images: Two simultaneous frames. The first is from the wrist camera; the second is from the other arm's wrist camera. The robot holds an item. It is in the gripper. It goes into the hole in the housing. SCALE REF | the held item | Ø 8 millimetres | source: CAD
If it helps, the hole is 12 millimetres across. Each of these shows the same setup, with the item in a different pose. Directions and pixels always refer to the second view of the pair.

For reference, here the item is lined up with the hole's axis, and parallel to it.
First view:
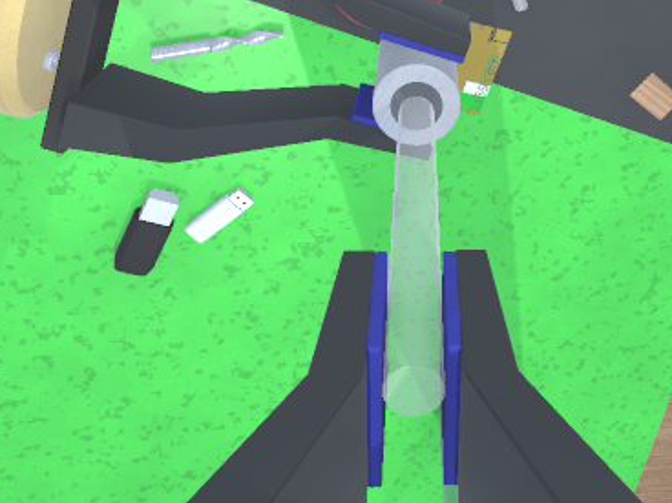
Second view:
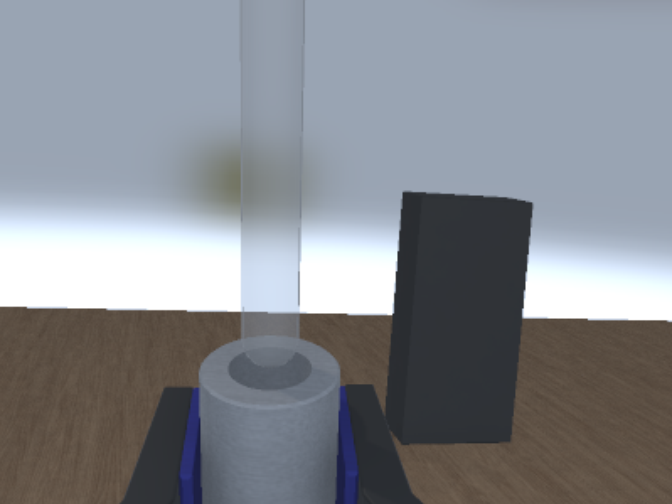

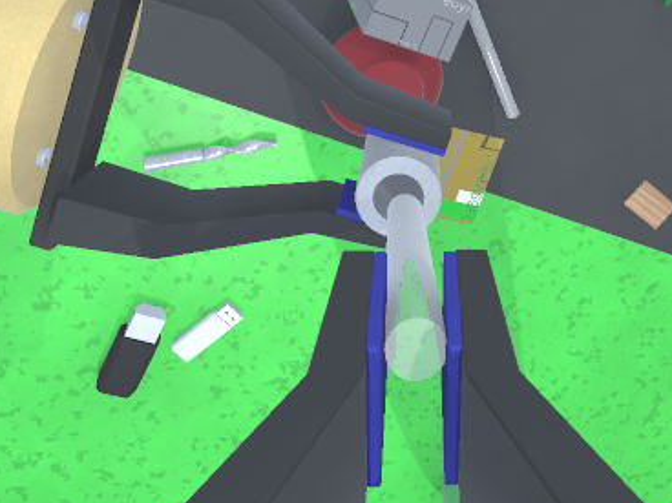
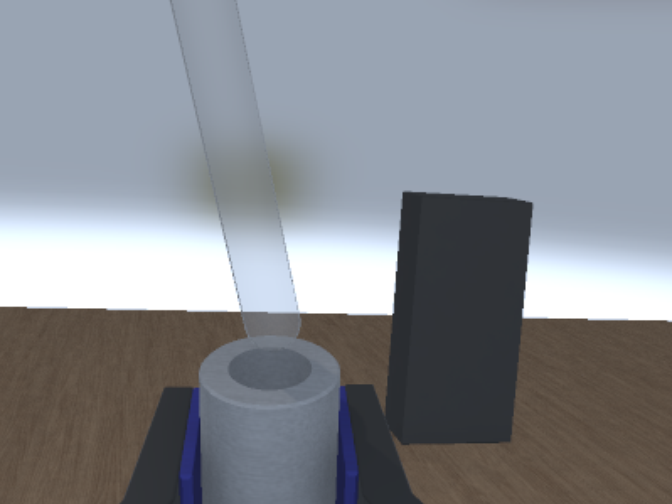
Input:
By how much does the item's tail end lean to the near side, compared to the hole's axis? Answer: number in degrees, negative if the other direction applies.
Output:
2

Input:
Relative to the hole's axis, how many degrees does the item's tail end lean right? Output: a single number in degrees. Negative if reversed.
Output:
-11

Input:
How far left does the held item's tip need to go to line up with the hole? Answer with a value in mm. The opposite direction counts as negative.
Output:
1.1

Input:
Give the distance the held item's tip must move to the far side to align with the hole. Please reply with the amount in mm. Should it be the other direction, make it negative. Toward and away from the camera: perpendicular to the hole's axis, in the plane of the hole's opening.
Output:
-1.9

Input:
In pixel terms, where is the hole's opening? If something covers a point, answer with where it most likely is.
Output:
[270, 367]

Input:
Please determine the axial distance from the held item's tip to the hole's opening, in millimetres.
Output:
2.4 mm

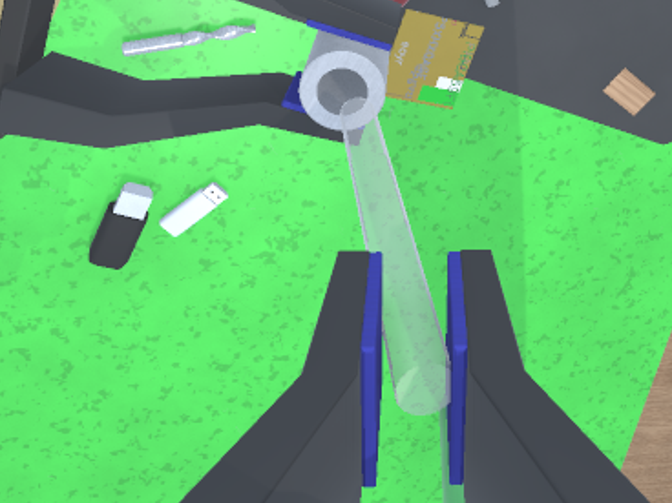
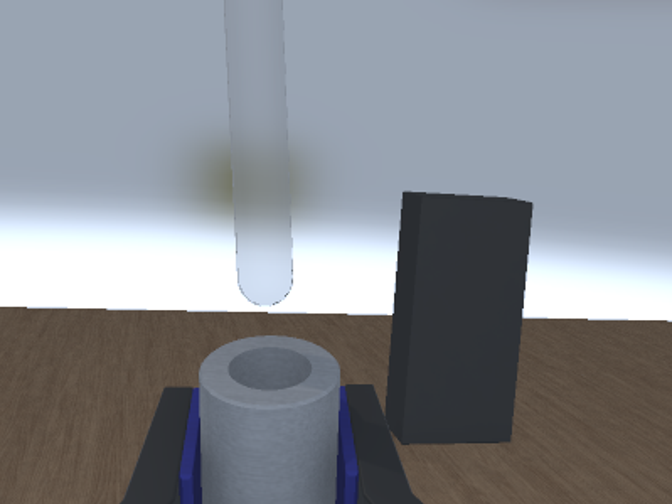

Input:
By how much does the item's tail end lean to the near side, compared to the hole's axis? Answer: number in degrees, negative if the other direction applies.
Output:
-9

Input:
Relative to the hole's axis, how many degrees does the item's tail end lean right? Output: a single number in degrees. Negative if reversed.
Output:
-3

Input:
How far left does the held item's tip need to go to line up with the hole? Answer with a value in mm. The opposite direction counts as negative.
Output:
-0.6

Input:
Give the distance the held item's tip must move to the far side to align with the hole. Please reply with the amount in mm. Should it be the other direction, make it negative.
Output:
-3.8

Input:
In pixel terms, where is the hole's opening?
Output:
[270, 367]

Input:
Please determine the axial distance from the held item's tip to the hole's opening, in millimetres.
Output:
8.1 mm

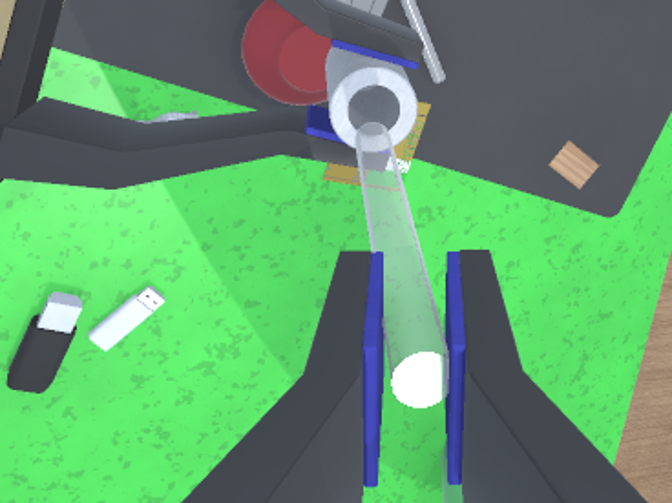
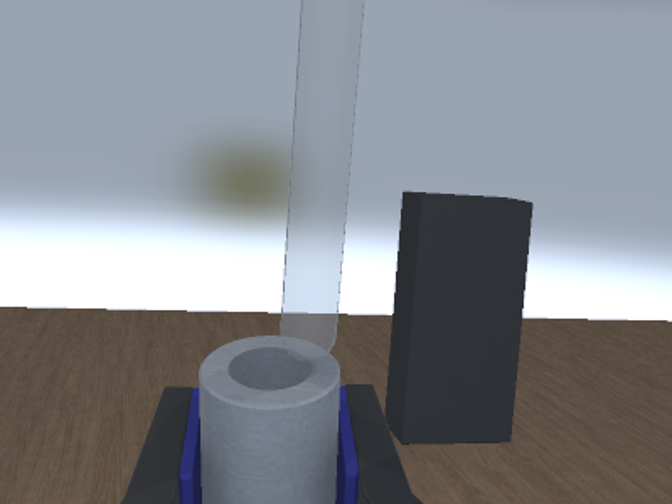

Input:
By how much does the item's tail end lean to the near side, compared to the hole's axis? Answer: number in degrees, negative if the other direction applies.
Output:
-1

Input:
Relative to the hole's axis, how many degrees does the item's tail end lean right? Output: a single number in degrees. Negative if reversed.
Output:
3

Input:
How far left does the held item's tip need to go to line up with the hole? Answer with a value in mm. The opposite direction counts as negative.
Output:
5.2

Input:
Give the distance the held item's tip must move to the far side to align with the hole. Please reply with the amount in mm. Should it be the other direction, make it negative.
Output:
-1.1

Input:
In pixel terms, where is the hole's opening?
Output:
[270, 367]

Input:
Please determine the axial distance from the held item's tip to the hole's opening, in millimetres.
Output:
1.1 mm

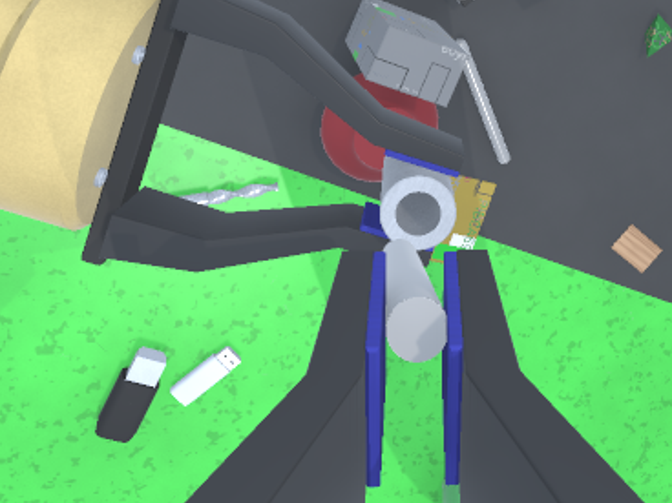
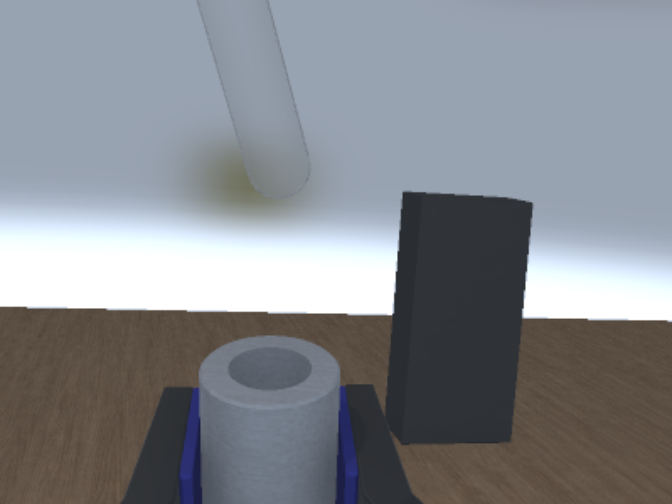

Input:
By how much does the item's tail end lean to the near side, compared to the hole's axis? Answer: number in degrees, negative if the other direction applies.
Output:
4

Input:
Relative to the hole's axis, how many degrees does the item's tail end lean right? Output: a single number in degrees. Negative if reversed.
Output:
-15

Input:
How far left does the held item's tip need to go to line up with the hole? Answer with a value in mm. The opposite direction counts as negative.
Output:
2.0

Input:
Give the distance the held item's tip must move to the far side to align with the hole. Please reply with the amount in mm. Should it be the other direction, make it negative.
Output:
4.6

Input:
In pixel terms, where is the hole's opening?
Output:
[270, 367]

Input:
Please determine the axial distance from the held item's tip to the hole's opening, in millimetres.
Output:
27.4 mm

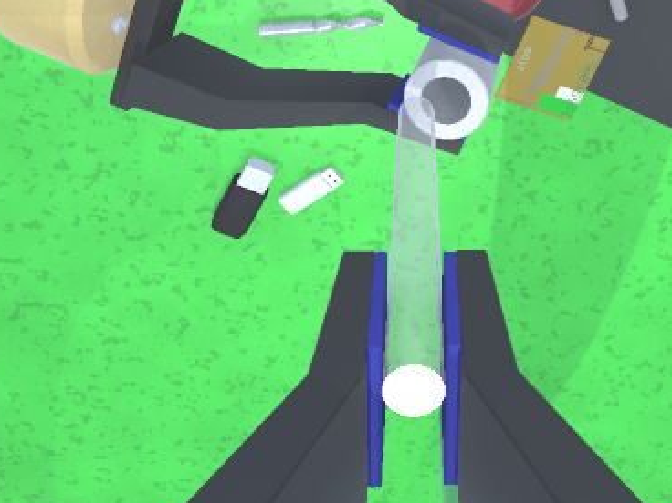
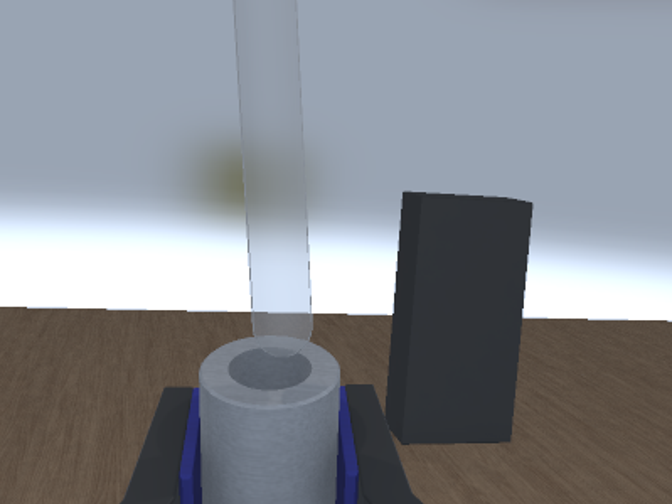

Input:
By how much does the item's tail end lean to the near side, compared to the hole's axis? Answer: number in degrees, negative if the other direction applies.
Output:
-9

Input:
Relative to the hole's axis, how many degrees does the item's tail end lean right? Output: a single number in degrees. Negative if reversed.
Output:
-4

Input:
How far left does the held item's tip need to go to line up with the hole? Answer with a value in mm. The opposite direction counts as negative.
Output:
1.9

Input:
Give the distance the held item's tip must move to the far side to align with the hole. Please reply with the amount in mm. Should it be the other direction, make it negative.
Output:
5.7

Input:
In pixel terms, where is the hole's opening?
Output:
[270, 367]

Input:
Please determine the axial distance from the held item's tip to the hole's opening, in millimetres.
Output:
5.2 mm
